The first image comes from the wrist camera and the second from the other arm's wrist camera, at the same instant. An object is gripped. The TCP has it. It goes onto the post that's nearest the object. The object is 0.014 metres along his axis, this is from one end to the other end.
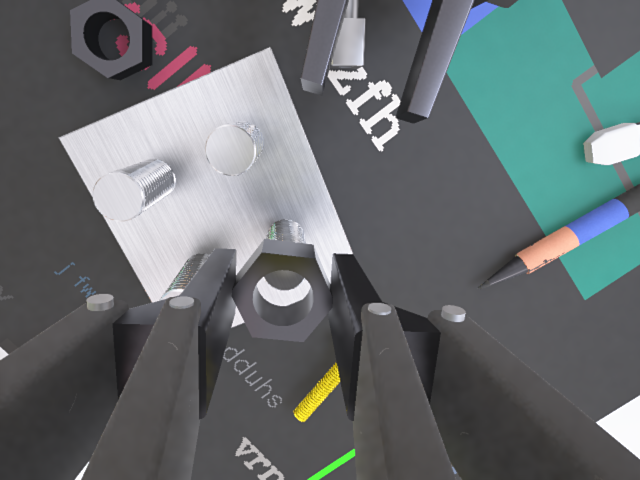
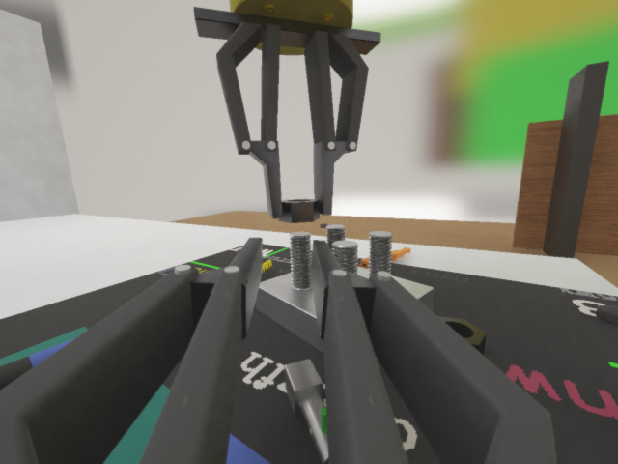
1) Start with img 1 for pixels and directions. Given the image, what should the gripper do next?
It's lined up and straight, so slide it straight on.
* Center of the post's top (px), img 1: [284, 269]
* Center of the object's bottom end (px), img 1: [284, 280]
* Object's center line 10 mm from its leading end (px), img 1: [283, 293]
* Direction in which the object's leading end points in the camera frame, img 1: [-0.06, -0.28, 0.96]
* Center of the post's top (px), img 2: [300, 233]
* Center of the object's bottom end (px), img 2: [299, 219]
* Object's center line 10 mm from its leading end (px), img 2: [299, 205]
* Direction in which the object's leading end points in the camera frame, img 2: [0.03, 0.98, 0.20]
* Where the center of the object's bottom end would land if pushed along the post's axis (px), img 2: [300, 233]
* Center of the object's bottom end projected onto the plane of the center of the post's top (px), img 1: [284, 269]

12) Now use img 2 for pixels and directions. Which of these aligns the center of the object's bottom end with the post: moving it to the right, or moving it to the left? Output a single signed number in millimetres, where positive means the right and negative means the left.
0
